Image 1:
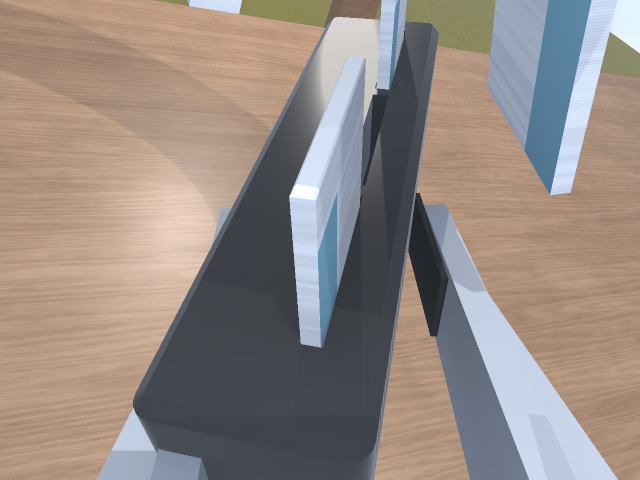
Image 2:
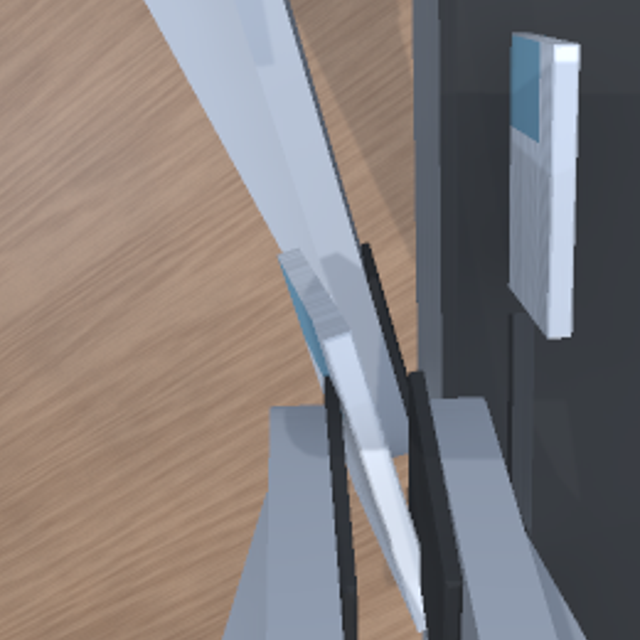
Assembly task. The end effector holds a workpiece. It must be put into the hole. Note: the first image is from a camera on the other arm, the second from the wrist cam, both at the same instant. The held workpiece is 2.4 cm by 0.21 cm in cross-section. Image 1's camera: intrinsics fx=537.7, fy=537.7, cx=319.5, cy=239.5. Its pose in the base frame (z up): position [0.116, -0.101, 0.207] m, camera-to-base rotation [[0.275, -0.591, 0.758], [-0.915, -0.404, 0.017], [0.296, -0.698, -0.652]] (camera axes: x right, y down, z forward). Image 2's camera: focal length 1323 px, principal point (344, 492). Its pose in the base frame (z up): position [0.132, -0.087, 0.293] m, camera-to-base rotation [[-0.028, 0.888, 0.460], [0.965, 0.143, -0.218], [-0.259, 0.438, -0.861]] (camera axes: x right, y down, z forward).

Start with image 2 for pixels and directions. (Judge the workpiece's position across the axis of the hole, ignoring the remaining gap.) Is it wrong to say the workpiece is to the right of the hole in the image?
Yes
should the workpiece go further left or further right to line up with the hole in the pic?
further right
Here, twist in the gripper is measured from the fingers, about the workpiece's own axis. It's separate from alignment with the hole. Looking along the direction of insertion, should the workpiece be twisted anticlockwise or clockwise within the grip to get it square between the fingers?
clockwise
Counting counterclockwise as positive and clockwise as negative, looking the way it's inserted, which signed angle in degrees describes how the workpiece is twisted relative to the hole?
15°
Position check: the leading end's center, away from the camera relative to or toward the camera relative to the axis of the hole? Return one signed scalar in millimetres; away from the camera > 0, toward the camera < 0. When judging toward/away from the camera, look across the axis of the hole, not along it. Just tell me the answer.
-15.2
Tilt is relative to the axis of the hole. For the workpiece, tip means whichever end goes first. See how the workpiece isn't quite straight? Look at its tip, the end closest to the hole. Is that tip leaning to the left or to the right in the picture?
Left
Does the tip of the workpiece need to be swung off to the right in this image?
Yes.
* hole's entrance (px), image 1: (369, 135)
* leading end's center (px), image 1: (522, 134)
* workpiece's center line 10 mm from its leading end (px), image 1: (535, 55)
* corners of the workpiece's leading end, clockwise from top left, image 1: (487, 89), (502, 87), (570, 194), (549, 196)
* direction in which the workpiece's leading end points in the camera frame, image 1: [0.12, 0.73, 0.68]
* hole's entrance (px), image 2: (520, 429)
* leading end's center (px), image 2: (327, 371)
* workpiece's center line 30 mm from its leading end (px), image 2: (382, 480)
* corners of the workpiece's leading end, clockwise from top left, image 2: (276, 254), (298, 247), (373, 479), (353, 486)
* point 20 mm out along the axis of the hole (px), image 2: (557, 499)
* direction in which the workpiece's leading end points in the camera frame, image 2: [-0.15, -0.35, 0.92]
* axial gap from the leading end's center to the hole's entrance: 8.7 mm
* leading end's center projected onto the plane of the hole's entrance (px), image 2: (324, 347)
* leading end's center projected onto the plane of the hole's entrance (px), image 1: (507, 190)
